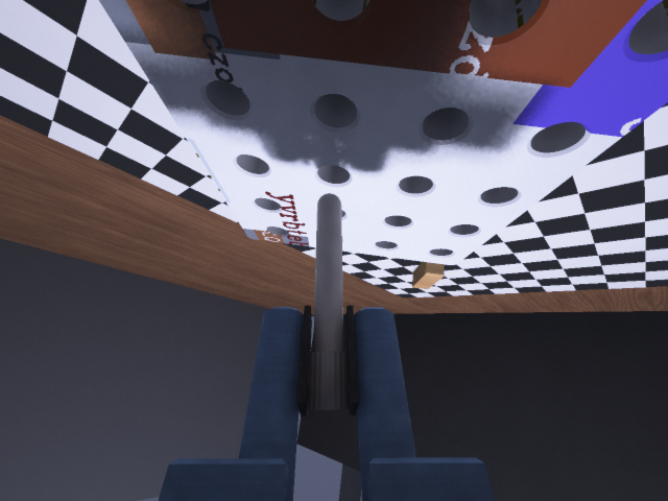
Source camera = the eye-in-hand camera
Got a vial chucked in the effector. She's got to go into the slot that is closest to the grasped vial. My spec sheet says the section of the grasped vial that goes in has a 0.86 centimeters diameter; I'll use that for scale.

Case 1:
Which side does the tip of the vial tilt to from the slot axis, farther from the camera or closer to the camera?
Farther
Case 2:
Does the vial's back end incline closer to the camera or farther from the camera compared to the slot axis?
Closer
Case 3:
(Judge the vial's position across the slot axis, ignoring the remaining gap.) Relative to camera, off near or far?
Near
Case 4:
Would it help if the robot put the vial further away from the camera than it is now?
Yes
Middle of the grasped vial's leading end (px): (329, 195)
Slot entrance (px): (333, 176)
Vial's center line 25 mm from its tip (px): (329, 259)
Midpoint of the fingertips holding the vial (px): (328, 313)
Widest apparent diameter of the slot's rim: 33 px
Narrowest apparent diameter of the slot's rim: 18 px
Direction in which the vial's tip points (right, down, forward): [0.00, -0.90, 0.44]
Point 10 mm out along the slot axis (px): (329, 199)
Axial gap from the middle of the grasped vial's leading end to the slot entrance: 11 mm
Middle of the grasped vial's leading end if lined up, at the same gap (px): (329, 201)
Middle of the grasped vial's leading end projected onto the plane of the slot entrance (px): (333, 170)
